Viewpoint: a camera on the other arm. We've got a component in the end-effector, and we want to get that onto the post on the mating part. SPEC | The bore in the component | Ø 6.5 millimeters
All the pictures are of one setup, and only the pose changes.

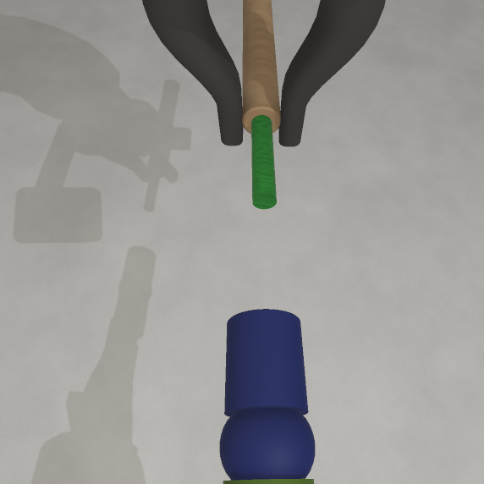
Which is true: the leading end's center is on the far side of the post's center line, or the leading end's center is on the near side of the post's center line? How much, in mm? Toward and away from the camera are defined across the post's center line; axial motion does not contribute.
4 mm to the far side

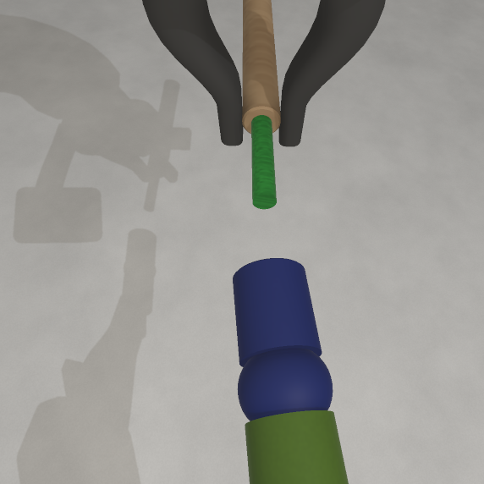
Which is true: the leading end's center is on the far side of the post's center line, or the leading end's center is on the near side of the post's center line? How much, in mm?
2 mm to the near side

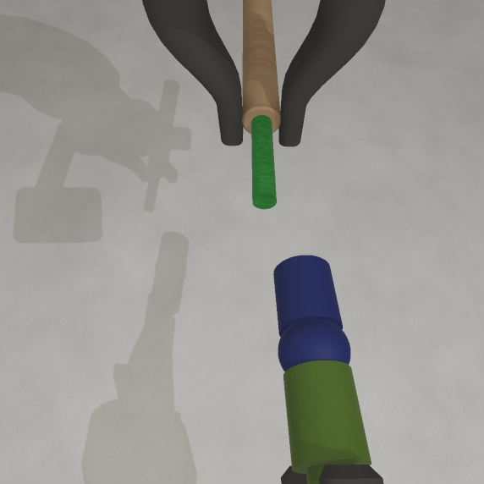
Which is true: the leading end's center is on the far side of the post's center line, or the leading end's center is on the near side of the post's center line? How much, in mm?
20 mm to the far side

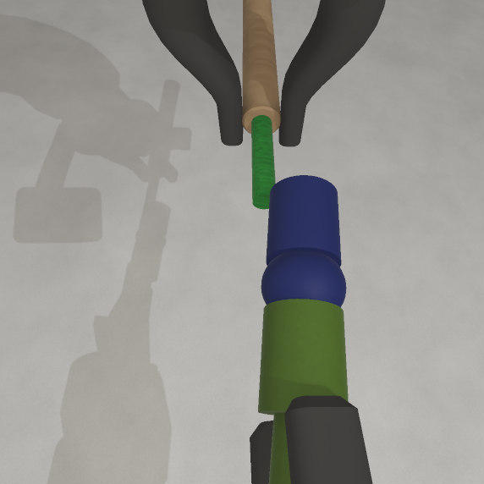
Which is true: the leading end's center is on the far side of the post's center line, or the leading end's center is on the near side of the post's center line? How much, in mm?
6 mm to the near side

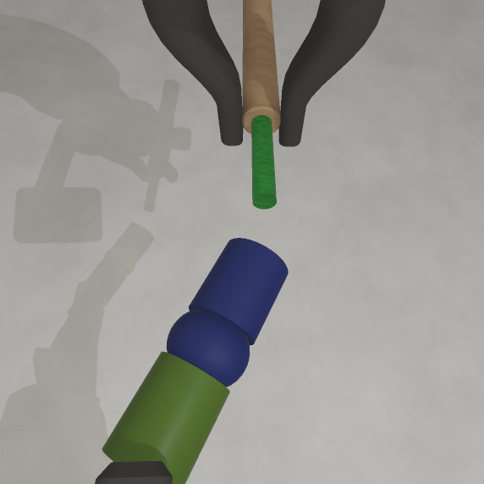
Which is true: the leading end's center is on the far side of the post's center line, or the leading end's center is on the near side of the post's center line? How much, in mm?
2 mm to the far side

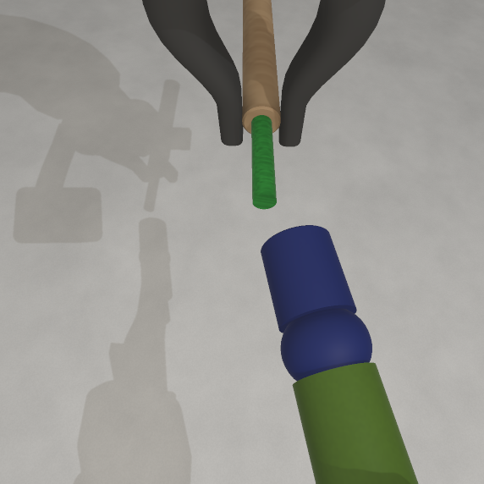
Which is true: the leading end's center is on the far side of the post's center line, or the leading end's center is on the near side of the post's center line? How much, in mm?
4 mm to the near side

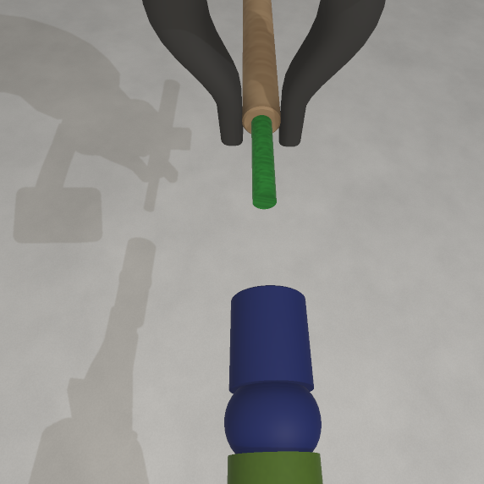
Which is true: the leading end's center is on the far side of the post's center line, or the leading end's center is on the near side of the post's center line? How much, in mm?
0 mm
